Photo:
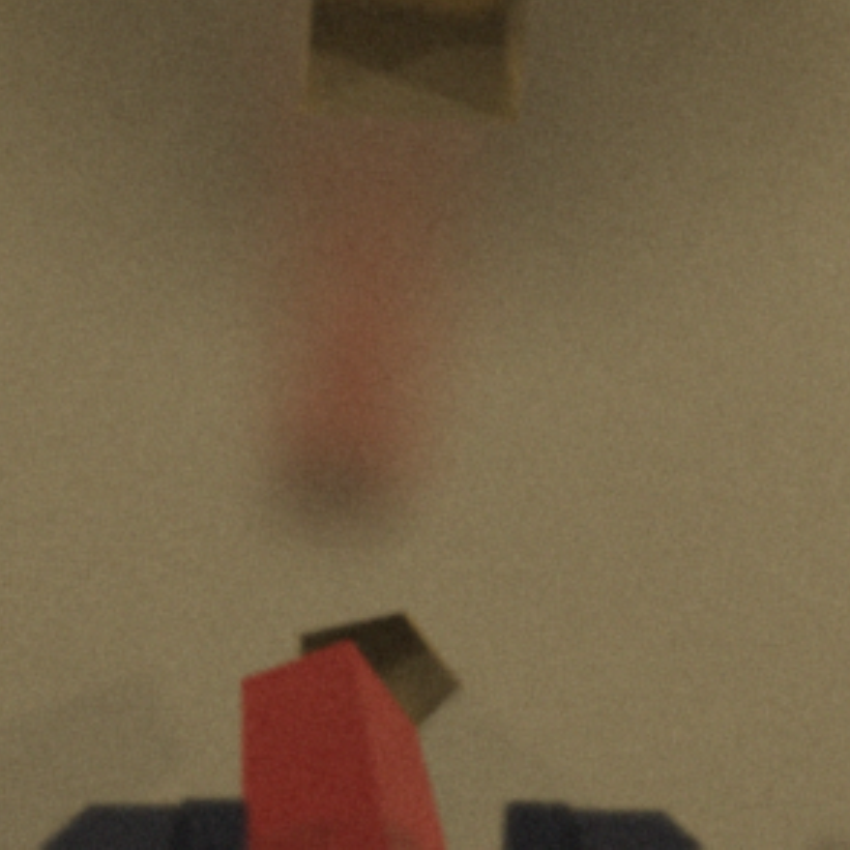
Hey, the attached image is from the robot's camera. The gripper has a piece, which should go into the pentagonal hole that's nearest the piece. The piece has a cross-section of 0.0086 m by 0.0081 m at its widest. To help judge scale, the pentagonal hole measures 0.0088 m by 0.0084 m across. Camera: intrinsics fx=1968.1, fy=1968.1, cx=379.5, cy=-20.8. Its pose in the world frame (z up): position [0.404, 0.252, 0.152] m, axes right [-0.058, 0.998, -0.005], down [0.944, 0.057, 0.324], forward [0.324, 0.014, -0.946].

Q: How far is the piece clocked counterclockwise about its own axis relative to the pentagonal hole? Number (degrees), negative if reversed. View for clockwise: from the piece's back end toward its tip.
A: +3
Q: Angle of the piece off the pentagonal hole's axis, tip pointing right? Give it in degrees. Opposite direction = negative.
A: -5
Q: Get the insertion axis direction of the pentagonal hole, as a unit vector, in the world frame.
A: [0.00, 0.00, -1.00]
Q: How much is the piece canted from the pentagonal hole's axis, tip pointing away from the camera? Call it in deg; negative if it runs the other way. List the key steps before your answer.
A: If it were straight, the piece would be seen about 40° from end-on
It's seen about 22° from end-on
Its back end leans 40 - 22 = 18° towards the camera, so its tip points away from the camera
Answer: +18
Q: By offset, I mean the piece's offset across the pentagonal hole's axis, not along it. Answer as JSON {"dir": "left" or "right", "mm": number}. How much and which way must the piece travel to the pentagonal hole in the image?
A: {"dir": "right", "mm": 2.4}
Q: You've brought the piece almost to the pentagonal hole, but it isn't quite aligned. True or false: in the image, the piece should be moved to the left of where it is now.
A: False
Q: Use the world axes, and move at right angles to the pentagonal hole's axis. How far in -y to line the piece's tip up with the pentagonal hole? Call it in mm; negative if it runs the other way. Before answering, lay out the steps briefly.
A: Move right ≈ 2.4 mm, along [-0.03, 1.00, 0.00]
Move away from the camera ≈ 4.9 mm, along [1.00, 0.03, 0.00]
y: 2.4 × 1.0 + 4.9 × 0.03 = 2.5 mm
Answer: -2.5
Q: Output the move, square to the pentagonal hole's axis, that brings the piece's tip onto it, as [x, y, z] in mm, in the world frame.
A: [4.9, 2.5, 0.0]
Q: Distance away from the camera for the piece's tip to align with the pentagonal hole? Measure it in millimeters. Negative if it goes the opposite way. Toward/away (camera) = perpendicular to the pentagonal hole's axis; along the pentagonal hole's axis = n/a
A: +4.9
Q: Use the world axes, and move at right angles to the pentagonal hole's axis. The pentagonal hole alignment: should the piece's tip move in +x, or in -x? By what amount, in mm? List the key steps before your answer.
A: Move right ≈ 2.4 mm, along [-0.03, 1.00, 0.00]
Move away from the camera ≈ 4.9 mm, along [1.00, 0.03, 0.00]
x: 2.4 × -0.03 + 4.9 × 1.0 = 4.8 mm
Answer: +x, 4.8 mm
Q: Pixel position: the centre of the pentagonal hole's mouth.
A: [370, 687]
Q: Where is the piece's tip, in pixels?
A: [319, 730]
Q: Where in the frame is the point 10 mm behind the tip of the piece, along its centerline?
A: [332, 826]
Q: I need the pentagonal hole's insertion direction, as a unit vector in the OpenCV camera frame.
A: [0.01, -0.32, 0.95]
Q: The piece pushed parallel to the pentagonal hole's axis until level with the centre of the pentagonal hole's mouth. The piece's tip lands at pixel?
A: [325, 605]
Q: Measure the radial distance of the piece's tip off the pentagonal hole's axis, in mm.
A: 5.5 mm
